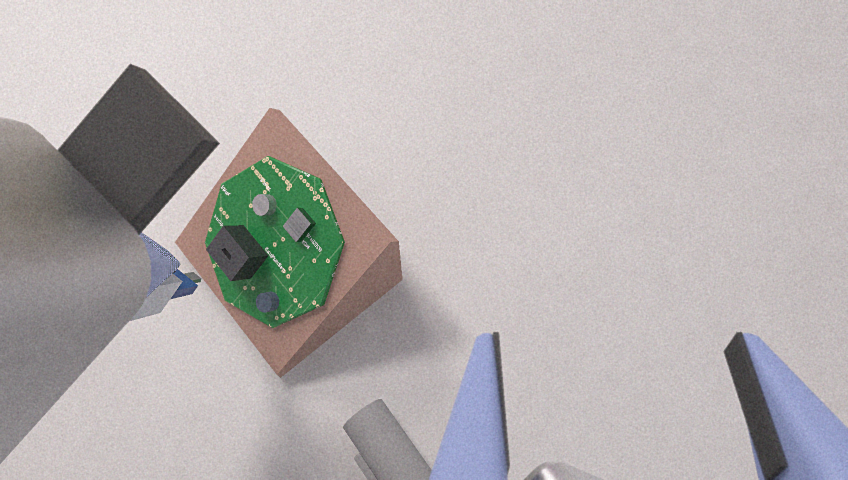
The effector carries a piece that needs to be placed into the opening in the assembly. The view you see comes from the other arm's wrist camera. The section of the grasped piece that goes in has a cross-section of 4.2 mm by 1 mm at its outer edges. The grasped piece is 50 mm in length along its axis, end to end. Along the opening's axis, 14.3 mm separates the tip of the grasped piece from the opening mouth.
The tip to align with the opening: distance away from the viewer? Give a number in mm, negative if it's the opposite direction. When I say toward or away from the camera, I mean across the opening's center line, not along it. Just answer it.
1
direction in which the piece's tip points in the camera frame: [0.14, -0.04, 0.99]
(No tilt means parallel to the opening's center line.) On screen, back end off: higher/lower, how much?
Lower, 2°
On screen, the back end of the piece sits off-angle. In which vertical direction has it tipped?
Down
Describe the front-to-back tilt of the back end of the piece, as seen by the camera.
Leaning toward the camera
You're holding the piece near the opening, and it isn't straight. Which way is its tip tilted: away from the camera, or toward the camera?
away
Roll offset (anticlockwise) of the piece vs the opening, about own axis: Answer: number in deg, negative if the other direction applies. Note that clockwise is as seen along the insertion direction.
7
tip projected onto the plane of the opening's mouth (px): (230,272)
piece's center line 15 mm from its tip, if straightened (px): (156,281)
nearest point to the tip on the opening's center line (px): (193,256)
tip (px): (196,276)
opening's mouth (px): (226,253)
